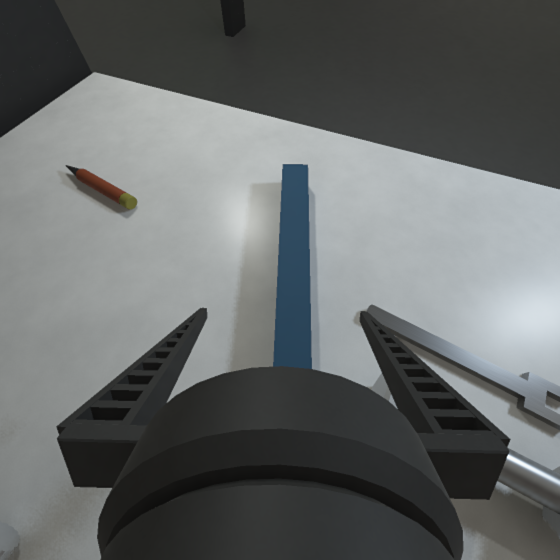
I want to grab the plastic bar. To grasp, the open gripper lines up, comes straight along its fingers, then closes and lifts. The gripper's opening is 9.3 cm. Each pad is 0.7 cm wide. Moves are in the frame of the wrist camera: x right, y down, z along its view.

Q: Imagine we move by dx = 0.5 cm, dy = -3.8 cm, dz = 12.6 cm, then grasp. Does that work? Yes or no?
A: Yes

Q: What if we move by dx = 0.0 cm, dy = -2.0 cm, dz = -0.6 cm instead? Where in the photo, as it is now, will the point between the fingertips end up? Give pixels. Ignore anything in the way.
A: (283, 281)

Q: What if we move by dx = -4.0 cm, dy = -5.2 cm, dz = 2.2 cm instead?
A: (225, 234)
